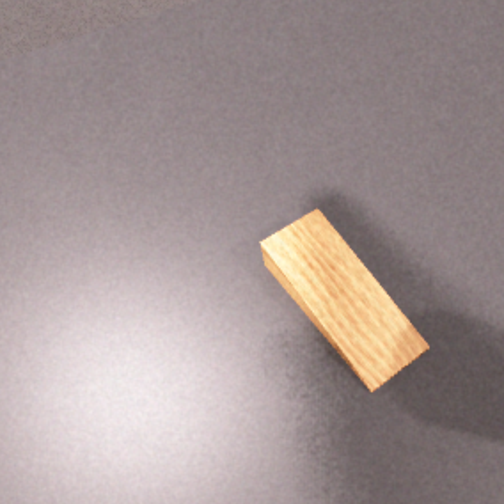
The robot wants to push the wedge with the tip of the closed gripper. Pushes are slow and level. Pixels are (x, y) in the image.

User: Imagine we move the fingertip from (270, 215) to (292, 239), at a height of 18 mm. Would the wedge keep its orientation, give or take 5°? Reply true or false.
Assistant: true
